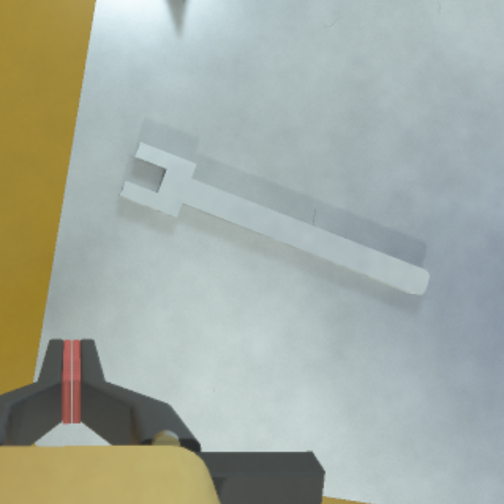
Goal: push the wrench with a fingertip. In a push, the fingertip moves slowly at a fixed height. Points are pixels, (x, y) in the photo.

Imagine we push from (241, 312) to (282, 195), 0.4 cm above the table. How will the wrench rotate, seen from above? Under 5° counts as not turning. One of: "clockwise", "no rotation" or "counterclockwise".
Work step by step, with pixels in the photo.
In the photo, it goes mostly up.
The center of mass is at (261, 220).
The push's line passes right of the center of mass.
Pushing up, right of the center of mass, turns it counterclockwise.
Answer: counterclockwise
